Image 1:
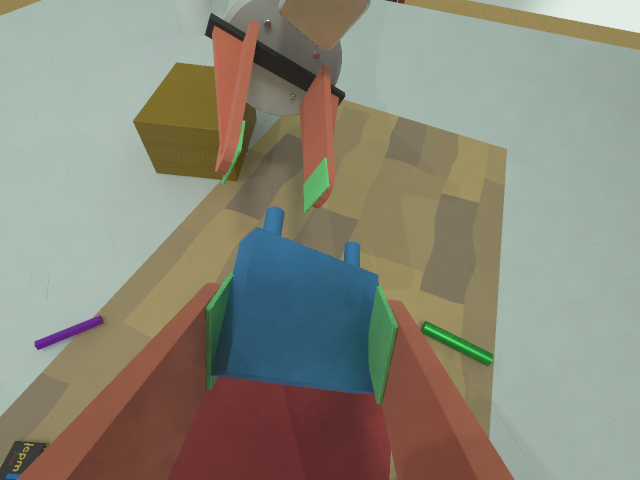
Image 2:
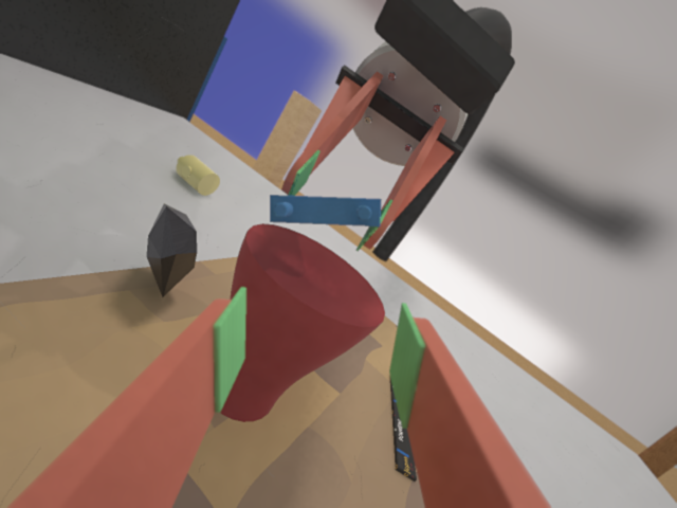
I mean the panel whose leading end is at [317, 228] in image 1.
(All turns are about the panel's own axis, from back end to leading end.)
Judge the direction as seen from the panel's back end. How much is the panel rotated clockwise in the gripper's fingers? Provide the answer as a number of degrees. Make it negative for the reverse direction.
31.5
